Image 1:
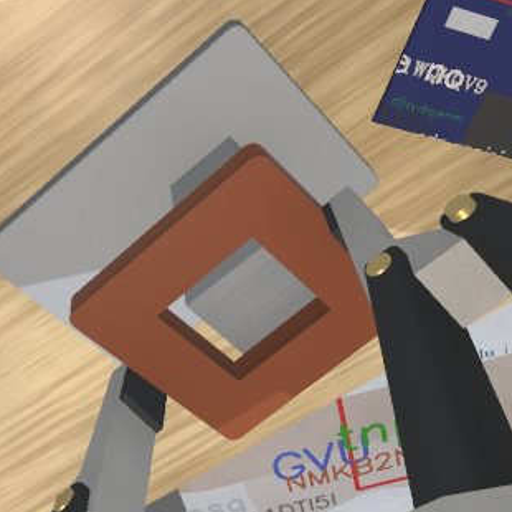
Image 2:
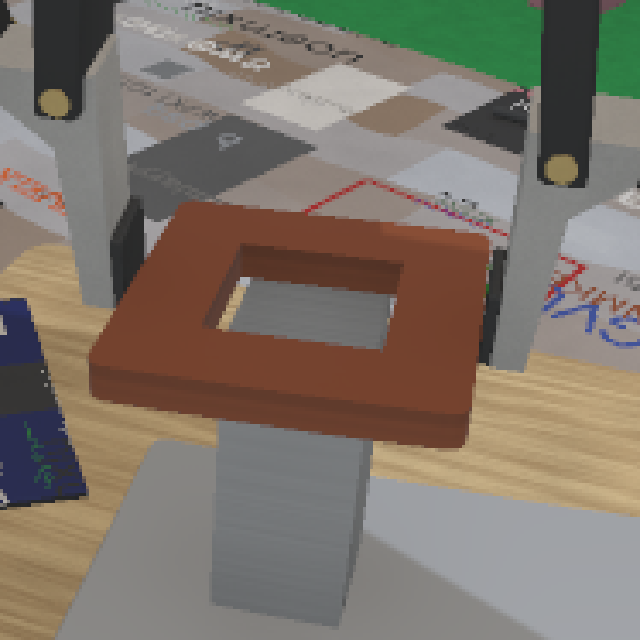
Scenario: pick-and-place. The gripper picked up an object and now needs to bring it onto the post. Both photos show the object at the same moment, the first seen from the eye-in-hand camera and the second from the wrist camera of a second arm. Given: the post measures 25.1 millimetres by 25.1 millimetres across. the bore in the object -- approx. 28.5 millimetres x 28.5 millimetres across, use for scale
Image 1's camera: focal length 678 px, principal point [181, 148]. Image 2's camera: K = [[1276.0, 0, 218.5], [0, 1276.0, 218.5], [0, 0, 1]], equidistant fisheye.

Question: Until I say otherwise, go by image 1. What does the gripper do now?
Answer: Move the object 3.7 mm to the right and 6.1 mm further from the camera. Then push it straight on.

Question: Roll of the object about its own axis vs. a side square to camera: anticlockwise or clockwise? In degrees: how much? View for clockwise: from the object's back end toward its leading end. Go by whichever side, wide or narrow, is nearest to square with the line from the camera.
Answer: 27° anticlockwise

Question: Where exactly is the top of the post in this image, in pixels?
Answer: [258, 305]

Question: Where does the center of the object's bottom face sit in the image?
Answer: [239, 295]

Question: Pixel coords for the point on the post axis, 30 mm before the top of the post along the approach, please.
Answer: [285, 399]

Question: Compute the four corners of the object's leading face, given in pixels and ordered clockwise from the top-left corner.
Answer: [65, 301], [253, 137], [404, 289], [228, 422]

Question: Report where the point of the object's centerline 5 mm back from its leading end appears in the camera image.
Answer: [243, 308]

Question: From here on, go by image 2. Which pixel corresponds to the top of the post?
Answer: [310, 316]

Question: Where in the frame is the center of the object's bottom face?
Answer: [305, 328]

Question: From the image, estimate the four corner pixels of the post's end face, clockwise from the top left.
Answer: [255, 270], [392, 291], [371, 368], [221, 343]

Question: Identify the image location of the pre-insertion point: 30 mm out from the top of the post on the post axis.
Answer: [323, 157]

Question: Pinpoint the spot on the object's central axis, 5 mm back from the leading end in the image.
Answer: [306, 302]

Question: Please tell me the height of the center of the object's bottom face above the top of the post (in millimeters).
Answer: 2.1

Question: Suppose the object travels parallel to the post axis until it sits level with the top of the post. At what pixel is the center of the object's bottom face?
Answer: [304, 339]

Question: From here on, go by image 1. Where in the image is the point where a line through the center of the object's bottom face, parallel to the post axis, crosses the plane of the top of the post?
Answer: [238, 289]
